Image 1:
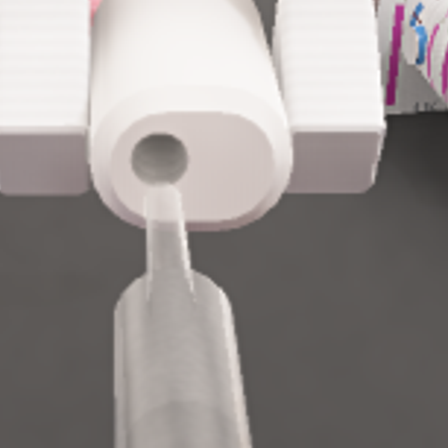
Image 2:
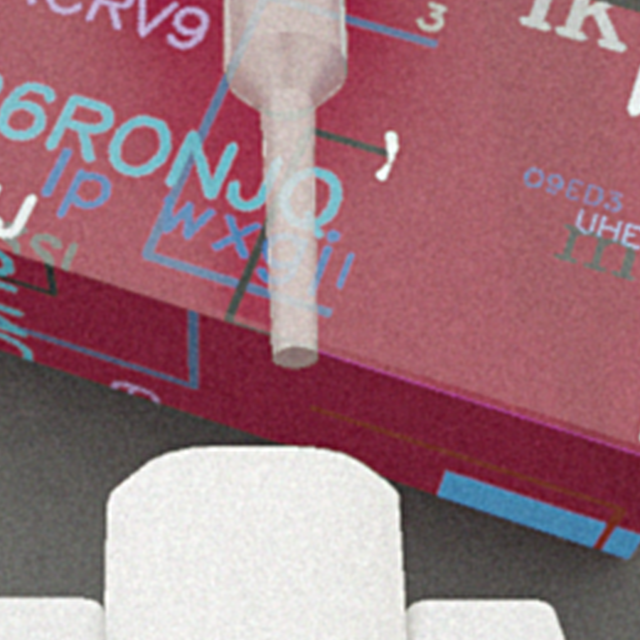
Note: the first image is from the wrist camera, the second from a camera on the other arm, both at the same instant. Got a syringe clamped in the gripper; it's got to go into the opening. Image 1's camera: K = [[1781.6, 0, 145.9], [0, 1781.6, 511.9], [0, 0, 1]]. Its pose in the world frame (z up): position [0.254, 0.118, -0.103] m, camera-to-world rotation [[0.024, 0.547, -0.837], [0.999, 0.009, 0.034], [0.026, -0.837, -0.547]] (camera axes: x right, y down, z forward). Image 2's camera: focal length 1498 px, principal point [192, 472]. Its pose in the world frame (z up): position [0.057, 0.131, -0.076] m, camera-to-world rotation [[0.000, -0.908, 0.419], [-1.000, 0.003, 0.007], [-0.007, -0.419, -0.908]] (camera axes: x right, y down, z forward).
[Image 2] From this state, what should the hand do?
It's lined up and straight, so guide it straight in.
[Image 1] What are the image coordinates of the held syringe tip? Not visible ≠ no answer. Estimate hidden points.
[162, 198]
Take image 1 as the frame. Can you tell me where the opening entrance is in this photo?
[159, 160]
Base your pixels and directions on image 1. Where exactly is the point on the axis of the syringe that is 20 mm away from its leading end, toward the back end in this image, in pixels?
[170, 297]
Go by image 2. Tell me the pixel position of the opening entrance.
[299, 478]
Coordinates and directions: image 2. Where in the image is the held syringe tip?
[295, 357]
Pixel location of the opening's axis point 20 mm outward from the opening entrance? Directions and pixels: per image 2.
[291, 222]
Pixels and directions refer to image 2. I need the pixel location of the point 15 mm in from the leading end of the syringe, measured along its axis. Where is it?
[289, 175]
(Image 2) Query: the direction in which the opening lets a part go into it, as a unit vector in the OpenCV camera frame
[0.00, 0.91, -0.41]
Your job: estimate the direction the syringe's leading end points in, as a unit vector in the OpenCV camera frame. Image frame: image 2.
[0.00, 0.91, -0.41]
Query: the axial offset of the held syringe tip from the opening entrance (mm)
9.1
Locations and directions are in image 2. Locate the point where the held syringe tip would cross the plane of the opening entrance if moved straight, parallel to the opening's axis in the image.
[299, 478]
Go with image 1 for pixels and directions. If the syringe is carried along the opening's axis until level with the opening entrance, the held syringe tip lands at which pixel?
[159, 160]
